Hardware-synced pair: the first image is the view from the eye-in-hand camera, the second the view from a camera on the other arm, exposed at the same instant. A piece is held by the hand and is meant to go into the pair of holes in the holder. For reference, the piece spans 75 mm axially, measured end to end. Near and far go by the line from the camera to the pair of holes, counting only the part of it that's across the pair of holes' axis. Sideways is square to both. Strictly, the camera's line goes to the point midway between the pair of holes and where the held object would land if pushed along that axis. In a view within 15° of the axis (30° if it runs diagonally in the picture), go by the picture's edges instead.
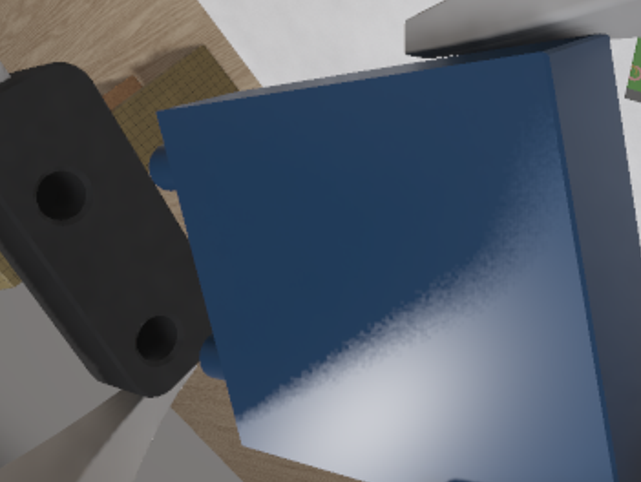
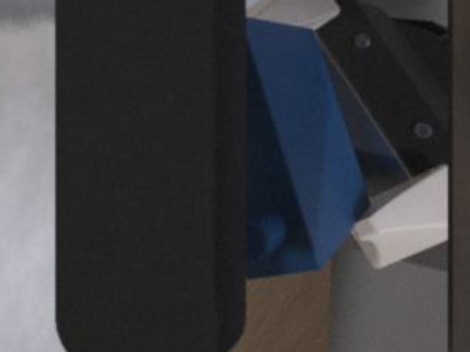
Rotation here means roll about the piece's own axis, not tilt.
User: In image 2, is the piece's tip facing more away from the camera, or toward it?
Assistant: toward
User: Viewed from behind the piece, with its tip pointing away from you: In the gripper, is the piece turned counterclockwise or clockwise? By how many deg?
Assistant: counterclockwise, 15 degrees
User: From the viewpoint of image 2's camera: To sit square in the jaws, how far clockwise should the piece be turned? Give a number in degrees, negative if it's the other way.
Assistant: -15
